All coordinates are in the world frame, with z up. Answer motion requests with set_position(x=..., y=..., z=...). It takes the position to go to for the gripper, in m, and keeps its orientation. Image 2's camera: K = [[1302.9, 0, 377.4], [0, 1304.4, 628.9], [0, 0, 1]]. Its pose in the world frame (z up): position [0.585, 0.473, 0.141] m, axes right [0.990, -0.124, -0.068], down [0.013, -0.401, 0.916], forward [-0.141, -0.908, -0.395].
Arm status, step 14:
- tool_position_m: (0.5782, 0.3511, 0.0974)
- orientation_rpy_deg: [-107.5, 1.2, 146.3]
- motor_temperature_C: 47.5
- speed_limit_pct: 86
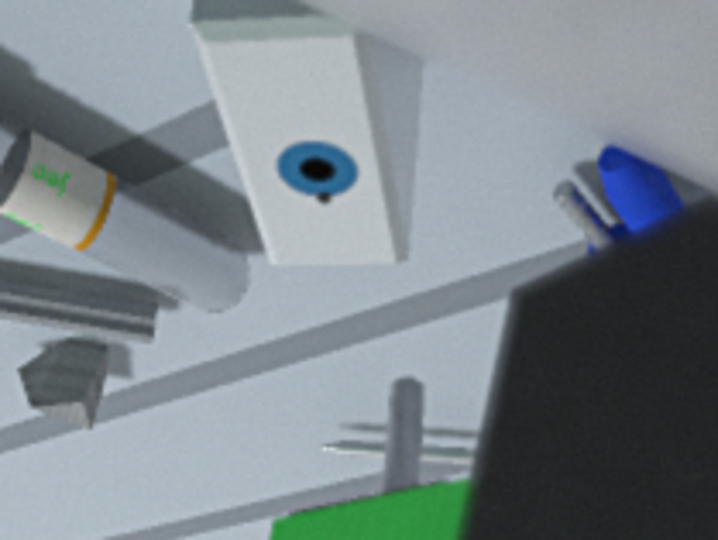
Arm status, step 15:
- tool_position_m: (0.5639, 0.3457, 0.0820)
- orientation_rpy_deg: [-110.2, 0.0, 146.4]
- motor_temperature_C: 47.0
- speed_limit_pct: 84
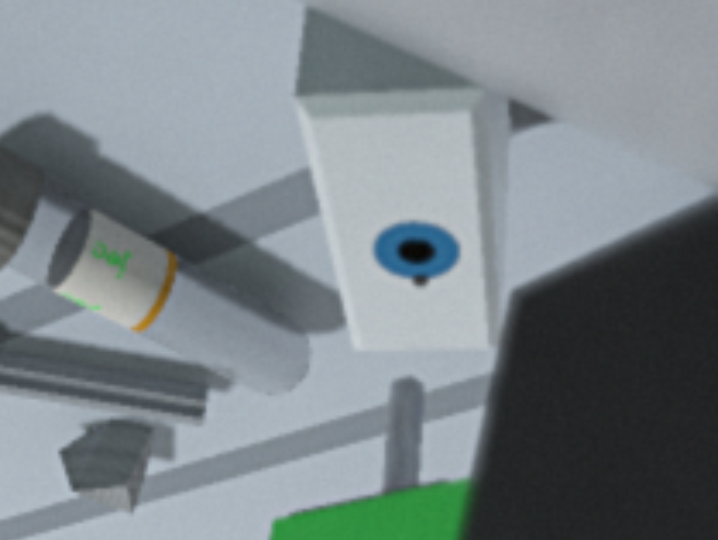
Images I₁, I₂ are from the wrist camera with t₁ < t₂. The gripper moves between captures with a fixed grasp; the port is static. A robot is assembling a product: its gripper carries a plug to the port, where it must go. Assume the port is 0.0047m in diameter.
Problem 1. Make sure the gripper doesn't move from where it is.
set_position(x=0.5639, y=0.3457, z=0.0820)
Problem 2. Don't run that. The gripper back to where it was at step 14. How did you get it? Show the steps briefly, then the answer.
Now at (0.5639, 0.3457, 0.0820)
Move by (0.0143, 0.0054, 0.0154)
x: 0.5639 + 0.0143 = 0.5782
y: 0.3457 + 0.0054 = 0.3511
z: 0.0820 + 0.0154 = 0.0974
=> set_position(x=0.5782, y=0.3511, z=0.0974)
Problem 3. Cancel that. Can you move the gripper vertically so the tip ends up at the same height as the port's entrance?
set_position(x=0.5639, y=0.3457, z=0.0633)
